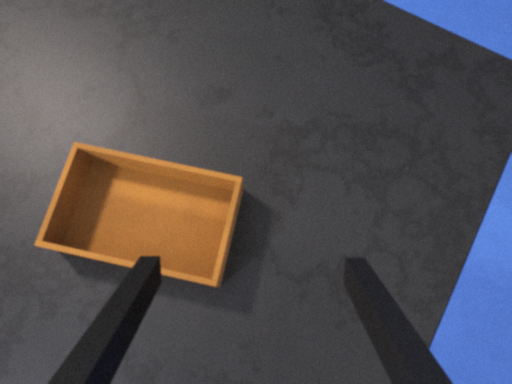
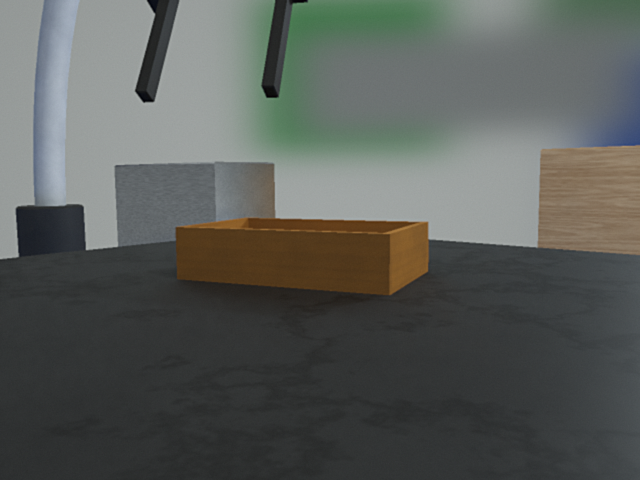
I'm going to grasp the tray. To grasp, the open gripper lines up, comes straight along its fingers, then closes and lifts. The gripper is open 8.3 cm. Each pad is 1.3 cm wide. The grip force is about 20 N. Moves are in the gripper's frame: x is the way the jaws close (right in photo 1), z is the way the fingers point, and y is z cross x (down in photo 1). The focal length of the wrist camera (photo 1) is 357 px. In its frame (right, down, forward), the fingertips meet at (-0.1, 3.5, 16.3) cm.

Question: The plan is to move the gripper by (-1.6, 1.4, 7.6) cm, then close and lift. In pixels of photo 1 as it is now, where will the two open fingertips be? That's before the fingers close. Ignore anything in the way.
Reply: (167, 236) and (291, 237)

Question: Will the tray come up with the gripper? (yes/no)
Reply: no
